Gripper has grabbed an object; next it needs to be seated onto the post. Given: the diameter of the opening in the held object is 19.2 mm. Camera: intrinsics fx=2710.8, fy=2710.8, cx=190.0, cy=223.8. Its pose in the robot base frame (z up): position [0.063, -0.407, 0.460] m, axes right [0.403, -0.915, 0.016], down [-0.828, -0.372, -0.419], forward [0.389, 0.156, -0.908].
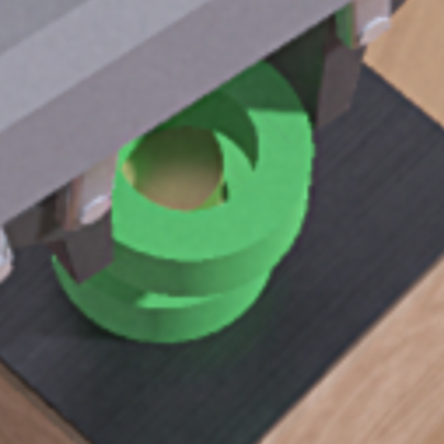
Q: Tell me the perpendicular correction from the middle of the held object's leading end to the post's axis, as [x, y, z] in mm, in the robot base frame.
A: [3.0, 4.7, 0.0]
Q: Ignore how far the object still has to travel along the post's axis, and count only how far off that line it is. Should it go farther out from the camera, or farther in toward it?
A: Farther out from the camera, 4.6 mm.
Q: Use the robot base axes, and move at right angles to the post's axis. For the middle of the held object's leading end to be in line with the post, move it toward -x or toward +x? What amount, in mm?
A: 3.0 mm +x
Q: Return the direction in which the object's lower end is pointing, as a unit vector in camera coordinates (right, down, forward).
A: [-0.02, 0.42, 0.91]
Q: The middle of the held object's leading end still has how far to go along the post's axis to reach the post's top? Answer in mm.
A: 1.1 mm
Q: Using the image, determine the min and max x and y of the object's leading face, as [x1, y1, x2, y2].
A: [67, 82, 306, 298]
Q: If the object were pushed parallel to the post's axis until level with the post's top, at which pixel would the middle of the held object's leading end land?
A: [186, 191]
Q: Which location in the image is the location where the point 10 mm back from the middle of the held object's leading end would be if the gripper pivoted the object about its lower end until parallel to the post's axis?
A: [187, 156]
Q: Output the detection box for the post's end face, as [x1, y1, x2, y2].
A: [104, 108, 223, 215]
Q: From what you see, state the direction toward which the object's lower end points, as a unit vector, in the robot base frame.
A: [0.00, 0.00, -1.00]
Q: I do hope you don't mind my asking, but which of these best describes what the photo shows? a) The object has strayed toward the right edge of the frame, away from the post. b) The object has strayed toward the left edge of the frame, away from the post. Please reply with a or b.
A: a
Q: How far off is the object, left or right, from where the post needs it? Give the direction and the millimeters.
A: 3.2 mm right
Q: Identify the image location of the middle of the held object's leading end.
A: [186, 188]
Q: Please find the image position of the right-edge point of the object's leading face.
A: [307, 191]
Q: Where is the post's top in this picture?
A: [164, 161]
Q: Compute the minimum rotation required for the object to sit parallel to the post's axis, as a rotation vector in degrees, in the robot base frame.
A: [0, 0, 0]
